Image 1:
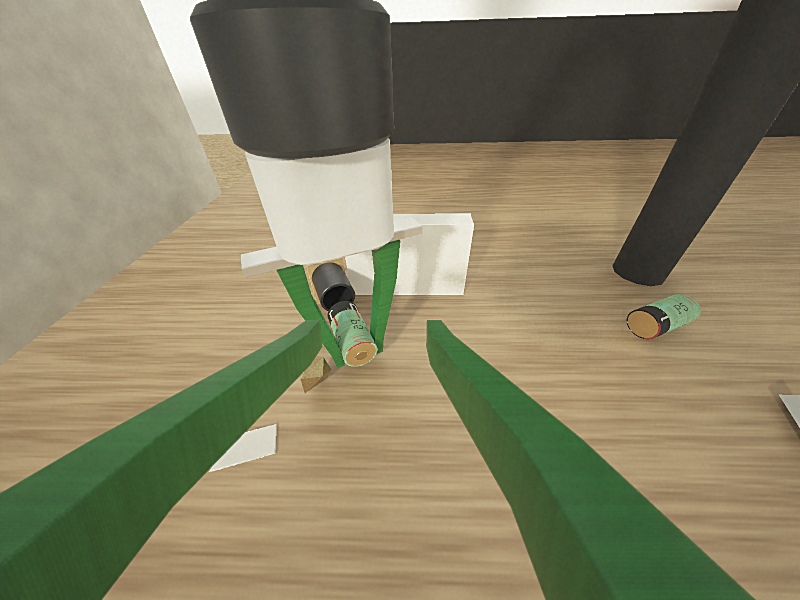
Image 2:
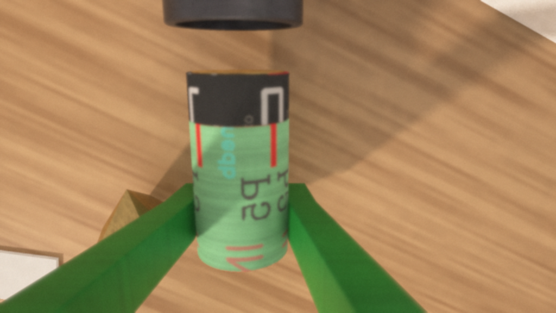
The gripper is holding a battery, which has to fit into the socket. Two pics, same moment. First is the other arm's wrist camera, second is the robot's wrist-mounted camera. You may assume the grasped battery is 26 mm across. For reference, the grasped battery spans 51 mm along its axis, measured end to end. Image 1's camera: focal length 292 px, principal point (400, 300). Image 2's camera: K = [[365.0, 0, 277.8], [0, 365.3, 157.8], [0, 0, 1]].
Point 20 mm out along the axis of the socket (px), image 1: (344, 313)
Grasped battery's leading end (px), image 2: (238, 71)
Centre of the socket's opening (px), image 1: (338, 298)
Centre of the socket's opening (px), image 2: (234, 25)
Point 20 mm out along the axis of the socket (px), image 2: (237, 113)
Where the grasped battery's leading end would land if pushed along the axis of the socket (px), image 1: (339, 305)

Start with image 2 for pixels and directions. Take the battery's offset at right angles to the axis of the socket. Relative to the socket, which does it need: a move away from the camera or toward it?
toward

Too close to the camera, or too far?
Too far.

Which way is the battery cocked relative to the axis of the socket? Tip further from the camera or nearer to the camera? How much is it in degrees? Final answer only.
0 degrees
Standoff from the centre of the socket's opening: 10 mm
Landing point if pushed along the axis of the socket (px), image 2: (237, 28)
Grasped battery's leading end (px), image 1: (342, 312)
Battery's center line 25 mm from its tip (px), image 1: (351, 332)
